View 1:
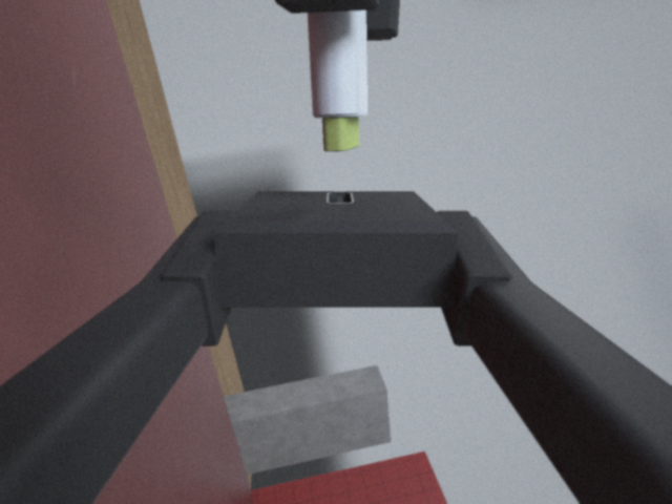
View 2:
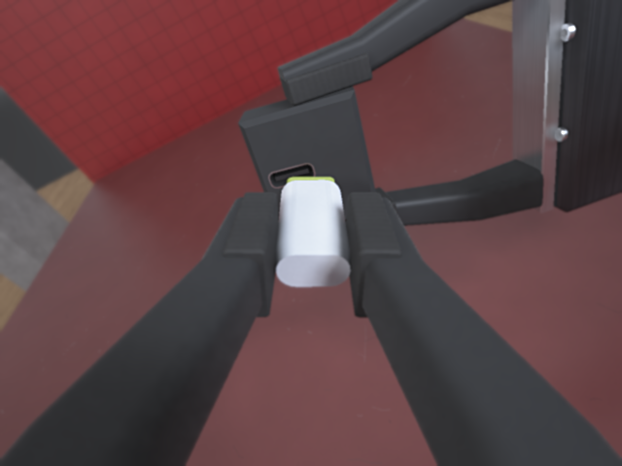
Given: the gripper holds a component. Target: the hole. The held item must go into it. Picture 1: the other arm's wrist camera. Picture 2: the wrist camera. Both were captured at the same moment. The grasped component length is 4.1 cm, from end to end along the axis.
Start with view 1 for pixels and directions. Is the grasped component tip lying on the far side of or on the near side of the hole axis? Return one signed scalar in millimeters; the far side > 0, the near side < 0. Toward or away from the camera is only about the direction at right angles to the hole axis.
-6.6

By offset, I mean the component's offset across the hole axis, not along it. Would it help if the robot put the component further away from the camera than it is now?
Yes

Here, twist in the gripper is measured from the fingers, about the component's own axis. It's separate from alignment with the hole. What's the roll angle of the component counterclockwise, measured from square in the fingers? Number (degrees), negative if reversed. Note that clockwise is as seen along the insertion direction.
0

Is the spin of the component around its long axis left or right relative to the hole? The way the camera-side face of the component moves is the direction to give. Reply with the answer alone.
Left

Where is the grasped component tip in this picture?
(342, 149)

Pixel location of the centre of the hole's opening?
(339, 197)

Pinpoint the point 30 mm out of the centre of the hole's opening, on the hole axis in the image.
(340, 57)

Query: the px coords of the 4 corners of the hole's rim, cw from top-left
(329, 192), (350, 192), (352, 203), (328, 203)

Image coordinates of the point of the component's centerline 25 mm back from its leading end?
(337, 16)

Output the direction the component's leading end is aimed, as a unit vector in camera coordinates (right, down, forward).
[0.04, 0.95, 0.30]

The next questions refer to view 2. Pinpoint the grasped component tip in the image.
(310, 184)

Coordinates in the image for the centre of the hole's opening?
(291, 175)

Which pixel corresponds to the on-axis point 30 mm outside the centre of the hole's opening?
(287, 220)

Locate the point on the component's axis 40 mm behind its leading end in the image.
(313, 267)

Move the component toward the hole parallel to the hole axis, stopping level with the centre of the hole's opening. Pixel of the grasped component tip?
(310, 169)

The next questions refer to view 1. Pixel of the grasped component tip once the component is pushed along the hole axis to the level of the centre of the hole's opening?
(342, 202)

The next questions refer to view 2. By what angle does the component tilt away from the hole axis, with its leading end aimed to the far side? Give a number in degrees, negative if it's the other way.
-2
